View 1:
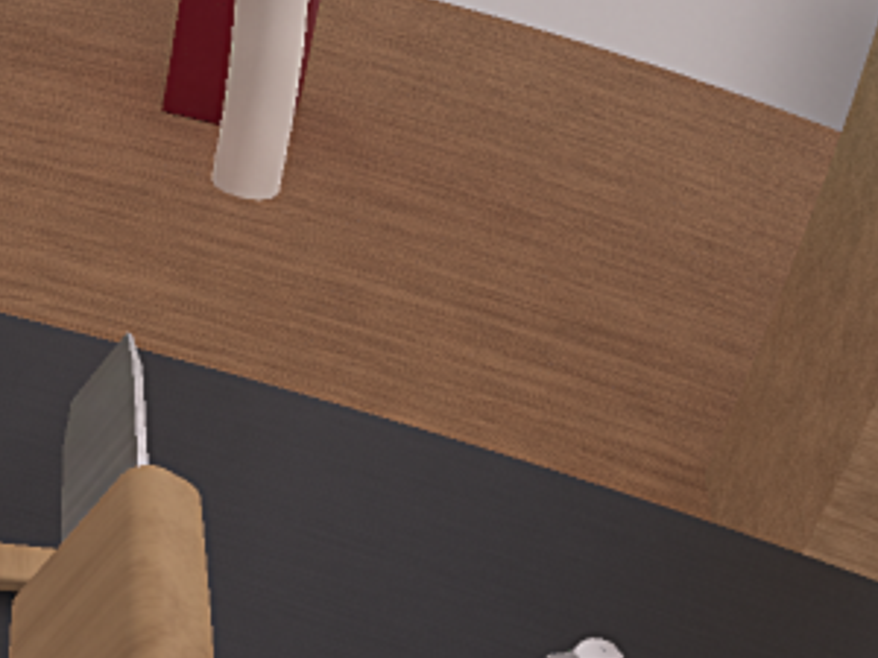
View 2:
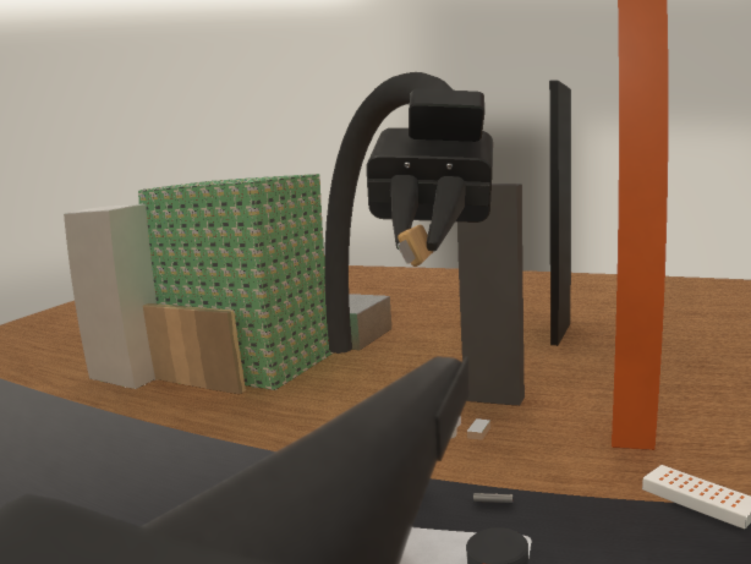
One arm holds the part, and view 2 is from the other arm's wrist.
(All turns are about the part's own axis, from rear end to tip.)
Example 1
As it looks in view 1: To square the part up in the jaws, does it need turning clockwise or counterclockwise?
Counterclockwise
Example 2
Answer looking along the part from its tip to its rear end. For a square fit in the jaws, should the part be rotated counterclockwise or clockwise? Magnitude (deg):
Clockwise, 28.8 deg
